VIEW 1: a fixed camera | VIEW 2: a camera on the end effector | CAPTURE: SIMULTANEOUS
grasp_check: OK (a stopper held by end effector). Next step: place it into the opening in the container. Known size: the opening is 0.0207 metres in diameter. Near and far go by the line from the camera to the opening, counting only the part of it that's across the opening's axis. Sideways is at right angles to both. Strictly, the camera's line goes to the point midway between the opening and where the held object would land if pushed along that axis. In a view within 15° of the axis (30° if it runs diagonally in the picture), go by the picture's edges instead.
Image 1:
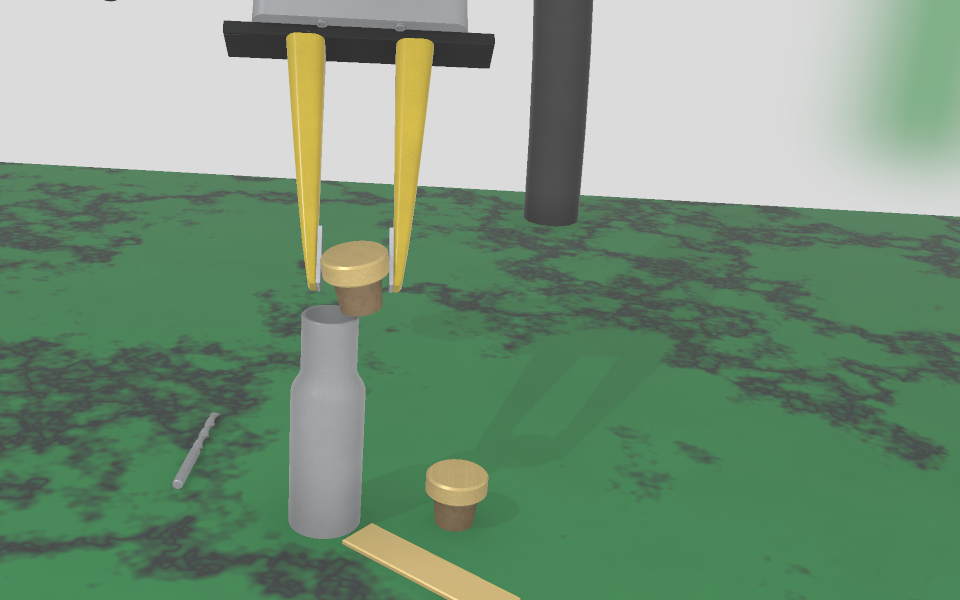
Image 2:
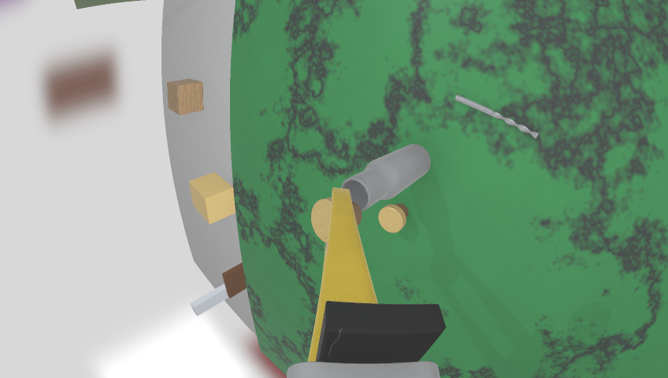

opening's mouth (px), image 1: (330, 314)
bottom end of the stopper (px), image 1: (361, 306)
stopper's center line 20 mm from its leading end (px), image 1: (355, 263)
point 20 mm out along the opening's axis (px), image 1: (331, 268)
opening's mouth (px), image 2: (354, 195)
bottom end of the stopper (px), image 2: (351, 214)
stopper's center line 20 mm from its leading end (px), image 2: (330, 220)
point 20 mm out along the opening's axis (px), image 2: (334, 206)
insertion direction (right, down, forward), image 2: [0.63, -0.33, 0.70]
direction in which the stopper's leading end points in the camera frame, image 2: [0.68, -0.14, 0.72]
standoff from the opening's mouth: 3 mm
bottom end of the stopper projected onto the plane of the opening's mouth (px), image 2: (354, 212)
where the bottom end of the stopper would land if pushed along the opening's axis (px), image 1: (361, 313)

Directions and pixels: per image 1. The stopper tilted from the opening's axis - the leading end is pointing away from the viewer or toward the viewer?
away

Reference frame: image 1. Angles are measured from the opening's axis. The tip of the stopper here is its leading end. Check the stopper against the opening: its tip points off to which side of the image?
Right
